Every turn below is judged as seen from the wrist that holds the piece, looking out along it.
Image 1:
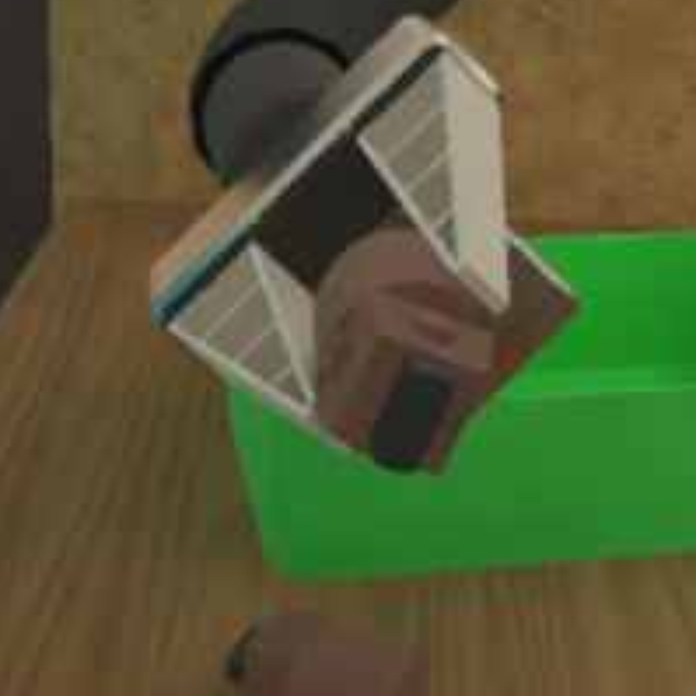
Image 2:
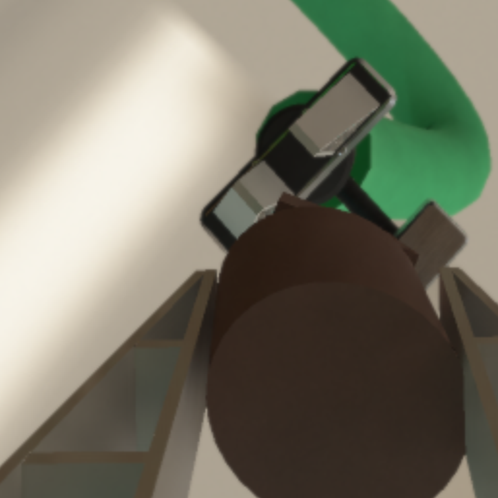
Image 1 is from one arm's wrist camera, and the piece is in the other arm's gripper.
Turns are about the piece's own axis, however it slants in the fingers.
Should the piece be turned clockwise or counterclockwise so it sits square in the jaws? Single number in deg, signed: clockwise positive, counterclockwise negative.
-23

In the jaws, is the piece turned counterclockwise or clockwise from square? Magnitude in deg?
Clockwise, 23°
